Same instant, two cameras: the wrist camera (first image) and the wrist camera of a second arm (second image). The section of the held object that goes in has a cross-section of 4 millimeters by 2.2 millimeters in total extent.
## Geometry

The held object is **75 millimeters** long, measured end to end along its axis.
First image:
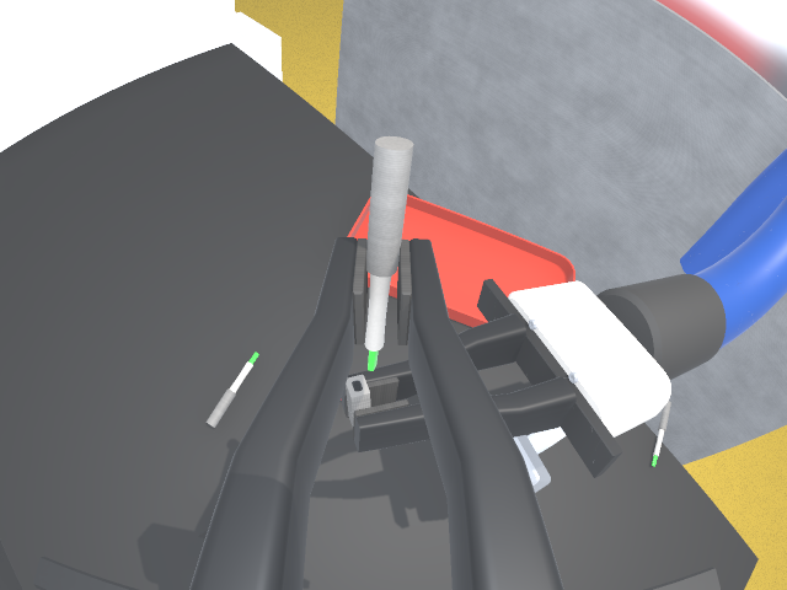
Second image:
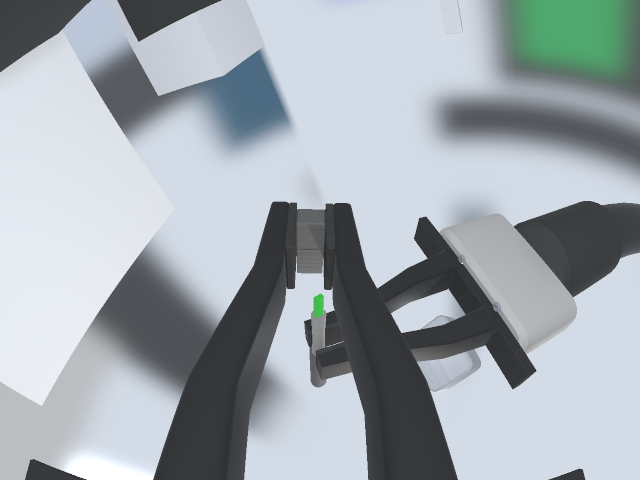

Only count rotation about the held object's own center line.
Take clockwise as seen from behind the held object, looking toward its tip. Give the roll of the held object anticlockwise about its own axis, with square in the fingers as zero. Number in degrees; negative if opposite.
-18
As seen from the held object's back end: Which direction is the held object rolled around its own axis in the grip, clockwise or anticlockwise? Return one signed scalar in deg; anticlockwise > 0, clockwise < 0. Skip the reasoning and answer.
-18
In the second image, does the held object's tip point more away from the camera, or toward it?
Toward
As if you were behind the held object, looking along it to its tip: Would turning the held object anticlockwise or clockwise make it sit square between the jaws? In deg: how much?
Anticlockwise, 18°
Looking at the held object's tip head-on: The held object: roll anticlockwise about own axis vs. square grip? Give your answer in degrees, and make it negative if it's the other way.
18
